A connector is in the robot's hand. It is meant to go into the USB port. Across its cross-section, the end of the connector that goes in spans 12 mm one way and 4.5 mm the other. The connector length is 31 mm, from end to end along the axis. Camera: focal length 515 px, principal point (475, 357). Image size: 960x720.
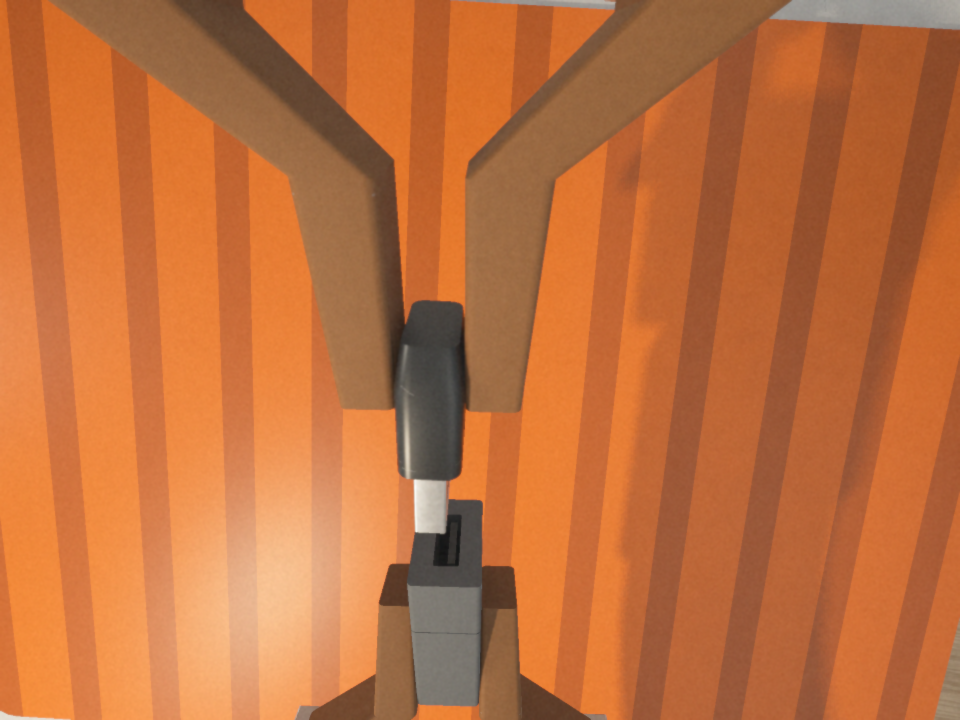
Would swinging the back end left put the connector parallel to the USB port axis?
yes

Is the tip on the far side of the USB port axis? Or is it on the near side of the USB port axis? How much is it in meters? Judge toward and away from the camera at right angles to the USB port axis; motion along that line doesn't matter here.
near side, 0.0089 m

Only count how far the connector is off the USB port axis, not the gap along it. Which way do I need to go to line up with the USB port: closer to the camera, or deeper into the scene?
Deeper into the scene.

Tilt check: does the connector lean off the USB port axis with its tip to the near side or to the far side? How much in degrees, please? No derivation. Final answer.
0 deg

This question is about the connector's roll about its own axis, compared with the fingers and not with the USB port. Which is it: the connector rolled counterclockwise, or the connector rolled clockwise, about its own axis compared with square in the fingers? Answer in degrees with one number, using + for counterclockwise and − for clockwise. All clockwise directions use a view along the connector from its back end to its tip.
0
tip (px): (433, 503)
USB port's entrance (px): (448, 539)
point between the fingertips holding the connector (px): (434, 383)
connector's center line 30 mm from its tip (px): (434, 331)
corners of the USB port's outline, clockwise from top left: (438, 514), (462, 514), (458, 566), (432, 566)
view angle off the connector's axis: 44 deg
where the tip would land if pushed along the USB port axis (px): (437, 580)
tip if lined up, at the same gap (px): (446, 463)
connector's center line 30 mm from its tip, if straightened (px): (426, 330)
